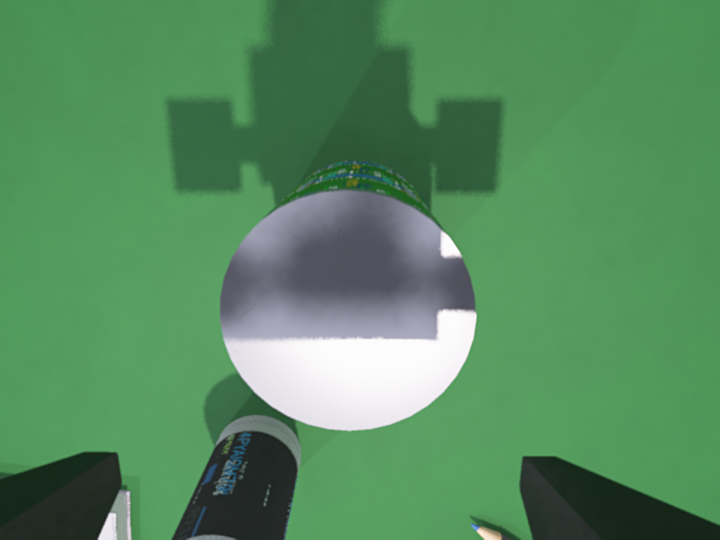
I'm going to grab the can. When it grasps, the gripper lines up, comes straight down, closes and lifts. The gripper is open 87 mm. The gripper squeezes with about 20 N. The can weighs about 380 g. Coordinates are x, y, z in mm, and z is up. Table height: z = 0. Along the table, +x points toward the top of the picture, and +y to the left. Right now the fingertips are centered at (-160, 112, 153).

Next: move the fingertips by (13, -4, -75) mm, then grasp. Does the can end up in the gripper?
Yes

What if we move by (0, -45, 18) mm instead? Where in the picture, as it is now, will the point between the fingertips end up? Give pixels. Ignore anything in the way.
(555, 536)

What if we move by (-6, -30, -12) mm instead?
(449, 457)

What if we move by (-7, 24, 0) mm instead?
(212, 493)
